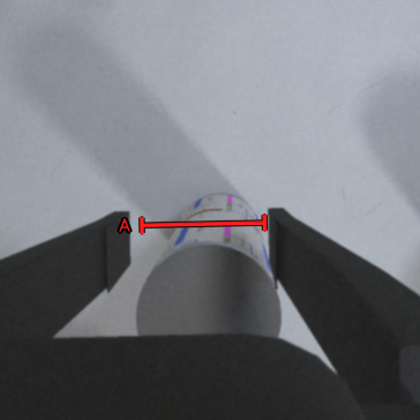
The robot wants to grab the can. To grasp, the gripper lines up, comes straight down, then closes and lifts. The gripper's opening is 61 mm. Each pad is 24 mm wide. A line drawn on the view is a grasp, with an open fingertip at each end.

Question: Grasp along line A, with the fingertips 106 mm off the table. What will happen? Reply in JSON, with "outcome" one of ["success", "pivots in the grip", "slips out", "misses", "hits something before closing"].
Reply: {"outcome": "slips out"}
